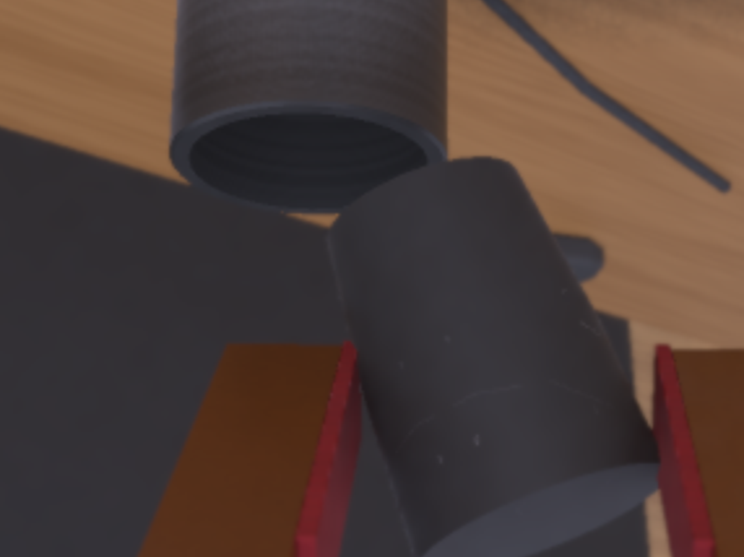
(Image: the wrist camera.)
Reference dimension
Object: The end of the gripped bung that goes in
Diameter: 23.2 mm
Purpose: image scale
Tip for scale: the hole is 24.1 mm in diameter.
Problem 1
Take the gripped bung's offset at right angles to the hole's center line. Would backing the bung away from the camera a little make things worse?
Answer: No
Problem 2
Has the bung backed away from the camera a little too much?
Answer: No
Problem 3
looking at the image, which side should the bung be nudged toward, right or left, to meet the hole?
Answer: left
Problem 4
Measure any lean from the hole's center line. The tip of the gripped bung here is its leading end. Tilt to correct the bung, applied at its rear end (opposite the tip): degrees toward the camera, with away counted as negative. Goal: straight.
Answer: -2°
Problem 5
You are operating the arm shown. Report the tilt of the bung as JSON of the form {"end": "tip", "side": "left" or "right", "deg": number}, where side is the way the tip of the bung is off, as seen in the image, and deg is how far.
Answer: {"end": "tip", "side": "left", "deg": 20}
